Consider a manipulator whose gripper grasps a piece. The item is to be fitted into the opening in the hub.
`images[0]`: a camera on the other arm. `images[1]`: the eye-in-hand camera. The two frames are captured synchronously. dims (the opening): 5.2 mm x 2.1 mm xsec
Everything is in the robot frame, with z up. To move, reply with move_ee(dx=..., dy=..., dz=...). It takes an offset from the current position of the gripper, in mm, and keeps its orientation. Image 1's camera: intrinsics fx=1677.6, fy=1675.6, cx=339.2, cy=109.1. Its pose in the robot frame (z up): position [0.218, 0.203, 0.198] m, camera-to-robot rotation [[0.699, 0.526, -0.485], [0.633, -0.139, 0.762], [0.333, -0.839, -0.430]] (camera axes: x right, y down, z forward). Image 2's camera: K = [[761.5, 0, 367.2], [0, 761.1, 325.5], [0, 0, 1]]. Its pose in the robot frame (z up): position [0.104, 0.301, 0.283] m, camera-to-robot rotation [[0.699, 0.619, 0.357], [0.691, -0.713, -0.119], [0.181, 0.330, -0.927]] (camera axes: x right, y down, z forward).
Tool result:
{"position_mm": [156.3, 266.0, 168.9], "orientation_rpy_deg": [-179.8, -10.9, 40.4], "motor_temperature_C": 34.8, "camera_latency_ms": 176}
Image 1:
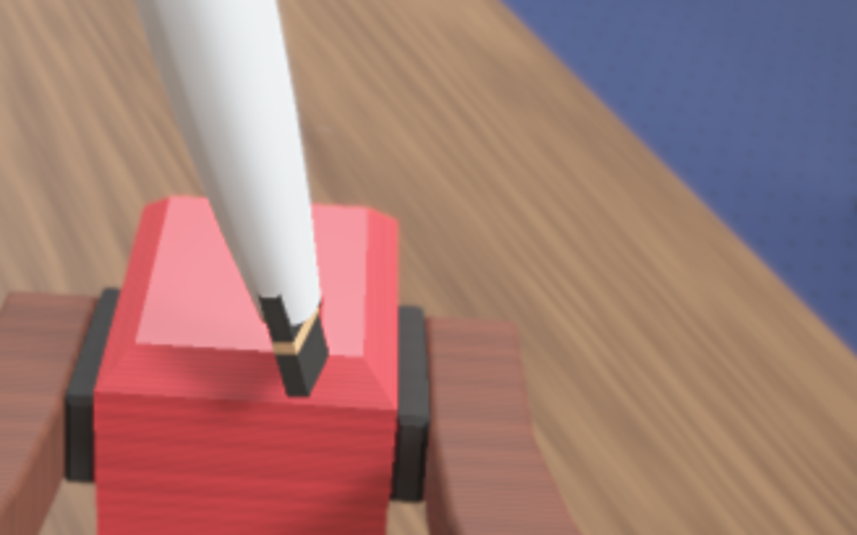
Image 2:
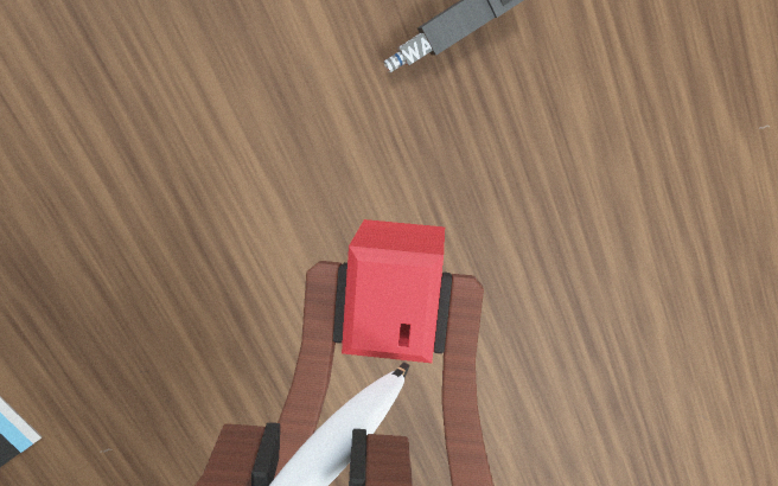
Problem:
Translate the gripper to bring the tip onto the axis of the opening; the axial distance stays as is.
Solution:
move_ee(dx=-5.6, dy=5.6, dz=-0.1)
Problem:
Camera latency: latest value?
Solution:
176 ms
